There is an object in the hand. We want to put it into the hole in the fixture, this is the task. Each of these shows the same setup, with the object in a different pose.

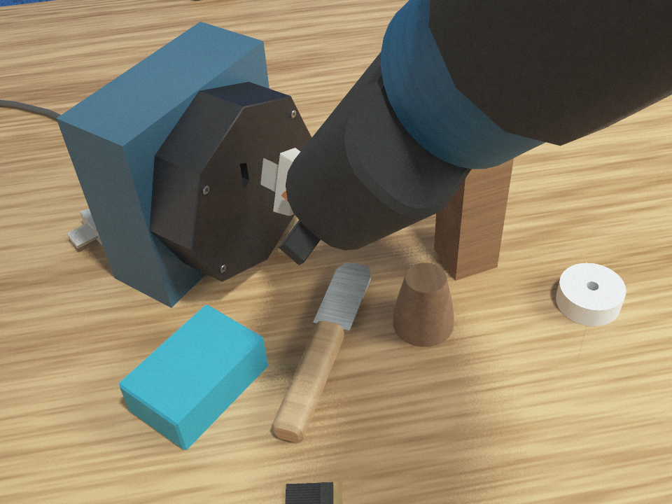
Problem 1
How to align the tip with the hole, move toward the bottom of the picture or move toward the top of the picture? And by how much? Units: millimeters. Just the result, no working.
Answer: 6 mm down

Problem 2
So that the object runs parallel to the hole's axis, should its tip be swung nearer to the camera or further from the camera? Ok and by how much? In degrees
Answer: 4° nearer

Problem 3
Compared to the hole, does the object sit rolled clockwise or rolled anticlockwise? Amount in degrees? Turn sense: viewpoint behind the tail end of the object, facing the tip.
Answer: 18° clockwise

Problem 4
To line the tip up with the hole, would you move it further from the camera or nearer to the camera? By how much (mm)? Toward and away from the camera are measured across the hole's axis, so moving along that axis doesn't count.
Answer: 2 mm nearer

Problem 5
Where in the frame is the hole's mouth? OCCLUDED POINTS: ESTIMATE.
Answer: (244, 174)

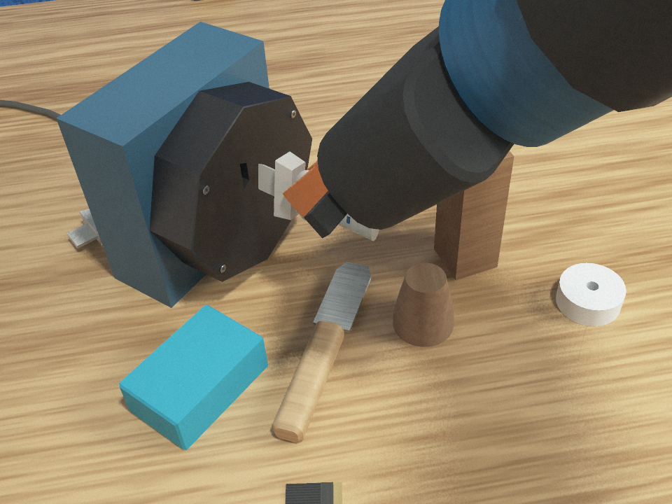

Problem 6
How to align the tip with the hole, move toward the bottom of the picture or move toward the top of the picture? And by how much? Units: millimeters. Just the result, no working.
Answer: 3 mm down

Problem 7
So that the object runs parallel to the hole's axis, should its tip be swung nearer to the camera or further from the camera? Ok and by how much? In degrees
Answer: 0°

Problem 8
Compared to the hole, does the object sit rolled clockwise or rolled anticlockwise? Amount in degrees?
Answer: 10° clockwise

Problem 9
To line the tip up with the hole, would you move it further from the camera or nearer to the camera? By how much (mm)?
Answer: 3 mm further

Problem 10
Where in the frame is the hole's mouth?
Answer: (244, 174)

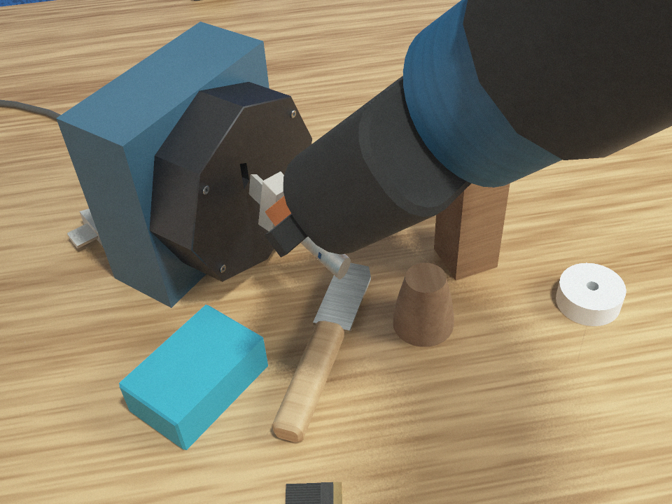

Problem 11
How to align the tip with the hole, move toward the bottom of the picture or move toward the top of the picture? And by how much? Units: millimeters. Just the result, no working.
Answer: 3 mm up

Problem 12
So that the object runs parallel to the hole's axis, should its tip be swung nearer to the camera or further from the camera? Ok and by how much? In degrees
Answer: 0°

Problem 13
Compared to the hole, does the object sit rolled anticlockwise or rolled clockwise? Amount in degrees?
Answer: 2° clockwise

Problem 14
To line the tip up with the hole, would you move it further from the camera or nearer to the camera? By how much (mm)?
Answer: 2 mm nearer

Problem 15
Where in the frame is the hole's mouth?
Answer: (244, 174)

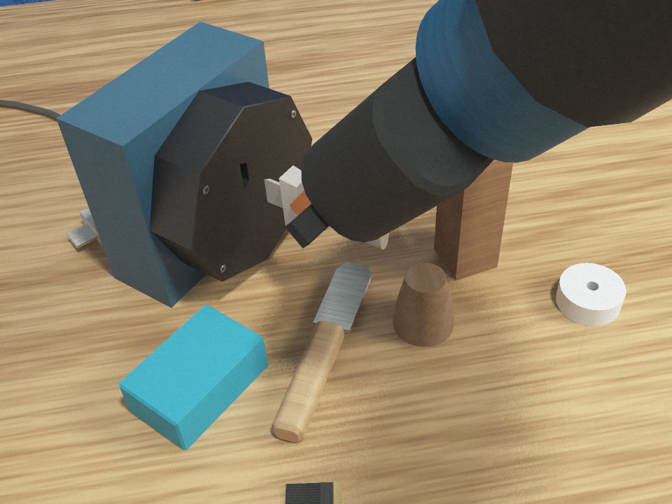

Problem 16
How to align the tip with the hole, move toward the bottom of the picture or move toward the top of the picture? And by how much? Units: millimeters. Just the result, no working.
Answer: 2 mm up

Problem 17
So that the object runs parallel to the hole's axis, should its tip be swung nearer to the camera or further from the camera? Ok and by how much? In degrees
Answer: 1° nearer

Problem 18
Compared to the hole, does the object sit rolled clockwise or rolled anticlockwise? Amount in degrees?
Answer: 0°

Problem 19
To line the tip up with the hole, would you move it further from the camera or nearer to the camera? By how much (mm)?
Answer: 2 mm nearer

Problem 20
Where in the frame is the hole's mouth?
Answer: (244, 174)

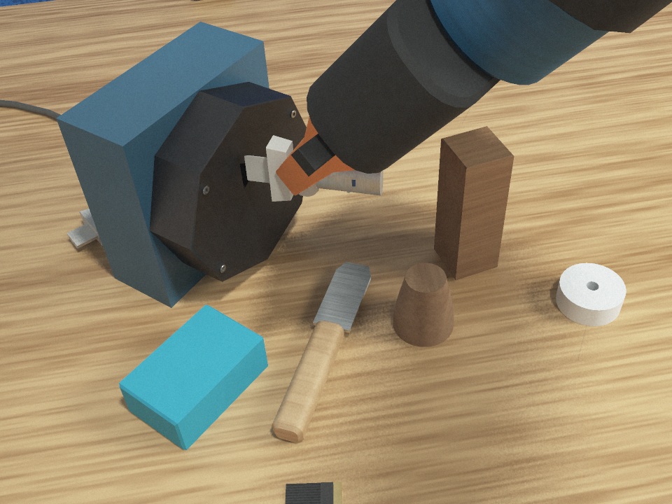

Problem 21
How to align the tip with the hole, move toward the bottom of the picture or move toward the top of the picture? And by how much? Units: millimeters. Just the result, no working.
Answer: 4 mm down

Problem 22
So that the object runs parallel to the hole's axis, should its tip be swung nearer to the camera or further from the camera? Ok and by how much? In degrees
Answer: 13° further

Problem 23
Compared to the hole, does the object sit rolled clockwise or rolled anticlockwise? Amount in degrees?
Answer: 5° clockwise

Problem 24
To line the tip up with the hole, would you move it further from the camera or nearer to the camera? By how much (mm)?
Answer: 5 mm further

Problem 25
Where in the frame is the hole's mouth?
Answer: (244, 174)

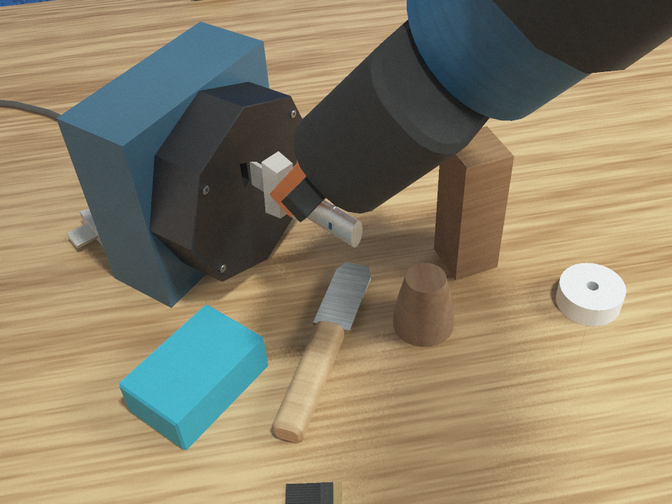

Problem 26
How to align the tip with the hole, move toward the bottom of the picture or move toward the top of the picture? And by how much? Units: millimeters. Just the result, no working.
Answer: 3 mm down

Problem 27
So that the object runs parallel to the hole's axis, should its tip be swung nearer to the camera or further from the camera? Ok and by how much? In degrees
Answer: 5° nearer

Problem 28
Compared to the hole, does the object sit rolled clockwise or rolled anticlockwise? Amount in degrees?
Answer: 2° clockwise

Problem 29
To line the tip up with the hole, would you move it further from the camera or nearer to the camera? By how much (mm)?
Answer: 4 mm further

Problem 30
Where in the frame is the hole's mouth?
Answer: (244, 174)

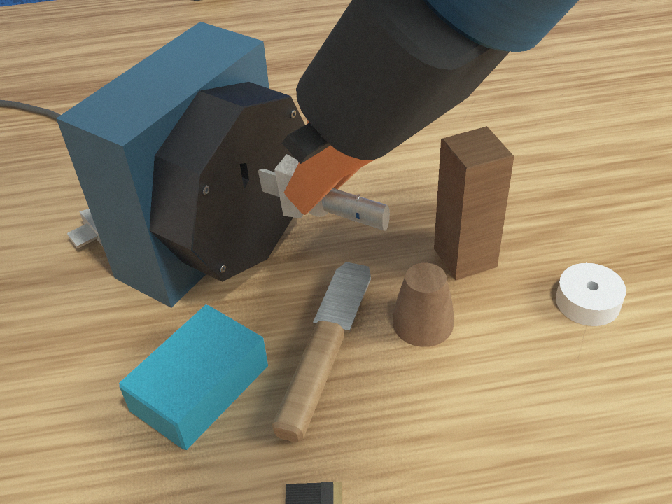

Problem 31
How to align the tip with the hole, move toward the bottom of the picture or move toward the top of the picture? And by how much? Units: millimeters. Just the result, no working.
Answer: 1 mm down

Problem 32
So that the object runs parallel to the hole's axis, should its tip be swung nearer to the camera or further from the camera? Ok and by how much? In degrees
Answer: 4° further

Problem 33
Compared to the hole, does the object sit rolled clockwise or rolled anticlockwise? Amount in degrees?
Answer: 5° anticlockwise

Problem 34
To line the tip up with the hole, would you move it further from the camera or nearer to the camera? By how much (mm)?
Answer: 2 mm further

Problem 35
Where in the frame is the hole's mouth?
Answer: (244, 174)
